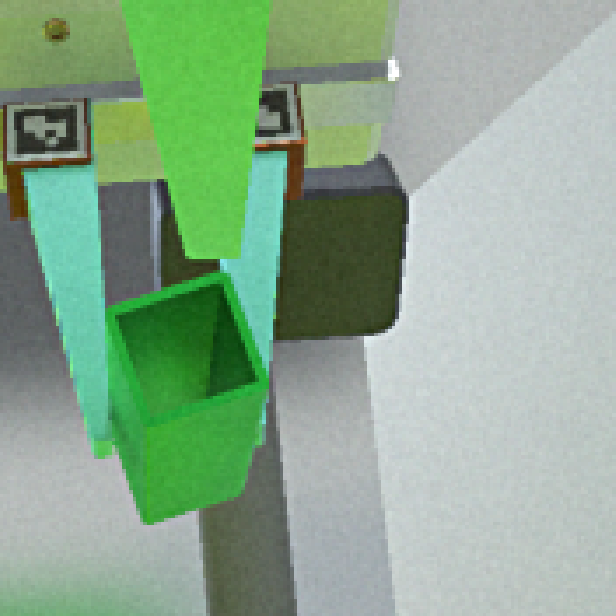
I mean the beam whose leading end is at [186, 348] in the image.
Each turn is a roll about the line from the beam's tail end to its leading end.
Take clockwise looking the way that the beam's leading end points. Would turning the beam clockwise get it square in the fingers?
No
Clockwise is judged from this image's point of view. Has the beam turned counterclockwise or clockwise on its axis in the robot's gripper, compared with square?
Counterclockwise
